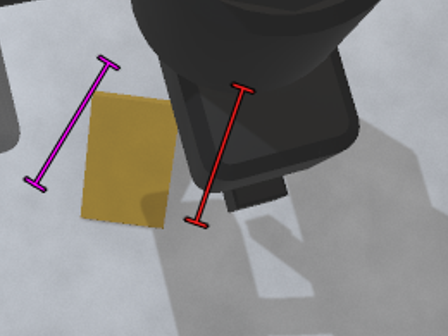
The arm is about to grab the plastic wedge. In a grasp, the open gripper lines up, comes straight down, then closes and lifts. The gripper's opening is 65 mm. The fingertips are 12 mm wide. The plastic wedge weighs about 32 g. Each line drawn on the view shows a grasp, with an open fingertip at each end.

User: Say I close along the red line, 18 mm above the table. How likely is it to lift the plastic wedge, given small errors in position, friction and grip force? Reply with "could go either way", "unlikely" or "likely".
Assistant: unlikely
